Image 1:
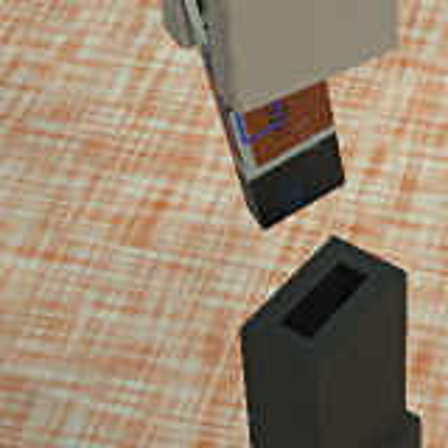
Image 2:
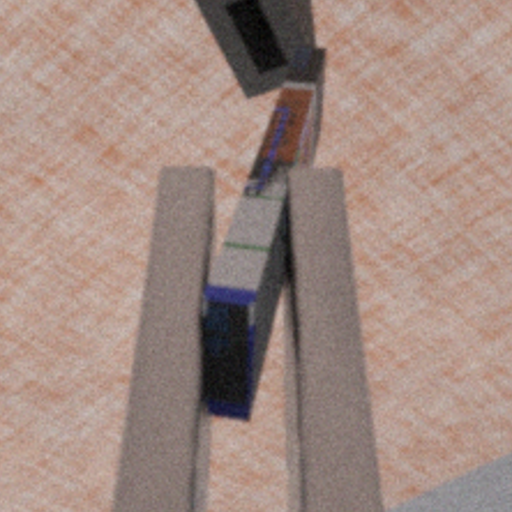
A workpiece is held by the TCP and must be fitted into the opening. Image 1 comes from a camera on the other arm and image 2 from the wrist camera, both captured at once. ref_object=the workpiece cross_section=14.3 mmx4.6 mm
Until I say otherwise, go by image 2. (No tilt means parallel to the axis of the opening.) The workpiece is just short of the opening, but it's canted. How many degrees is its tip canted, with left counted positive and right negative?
-10°

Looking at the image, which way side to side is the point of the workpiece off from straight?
Right

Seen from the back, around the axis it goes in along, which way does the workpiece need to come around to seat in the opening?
Counterclockwise

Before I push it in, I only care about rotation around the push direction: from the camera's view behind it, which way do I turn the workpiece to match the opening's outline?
Counterclockwise

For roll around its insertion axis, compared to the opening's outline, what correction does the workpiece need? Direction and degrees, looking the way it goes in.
Counterclockwise 24°

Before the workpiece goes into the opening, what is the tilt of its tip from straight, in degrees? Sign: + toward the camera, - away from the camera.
-13°

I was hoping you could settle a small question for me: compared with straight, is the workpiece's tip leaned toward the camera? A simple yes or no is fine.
No

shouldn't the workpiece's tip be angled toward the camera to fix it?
yes

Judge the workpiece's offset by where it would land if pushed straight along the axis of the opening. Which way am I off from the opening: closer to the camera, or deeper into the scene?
Deeper into the scene.

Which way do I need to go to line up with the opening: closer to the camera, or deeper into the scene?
Closer to the camera.

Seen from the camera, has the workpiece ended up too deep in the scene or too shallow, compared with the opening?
Too deep

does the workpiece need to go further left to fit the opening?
yes
